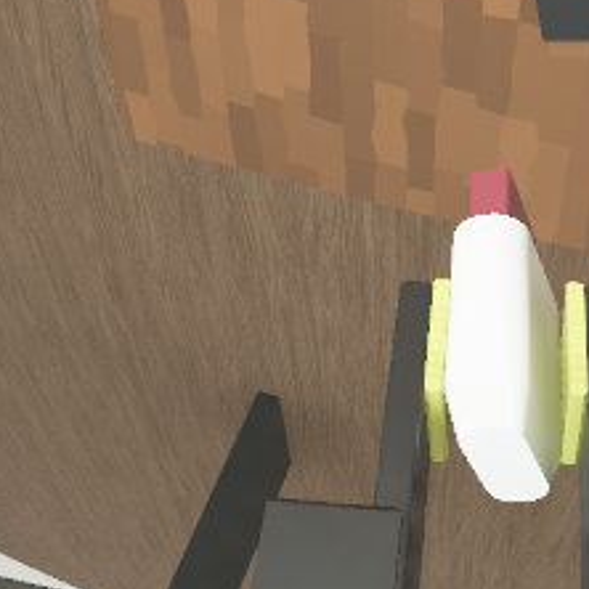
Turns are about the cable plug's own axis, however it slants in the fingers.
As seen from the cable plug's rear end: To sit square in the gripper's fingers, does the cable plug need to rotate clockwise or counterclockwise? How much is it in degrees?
clockwise, 16 deg
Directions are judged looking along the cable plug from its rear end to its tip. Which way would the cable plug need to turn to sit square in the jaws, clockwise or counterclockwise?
clockwise
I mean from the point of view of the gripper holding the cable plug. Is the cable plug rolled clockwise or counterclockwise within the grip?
counterclockwise
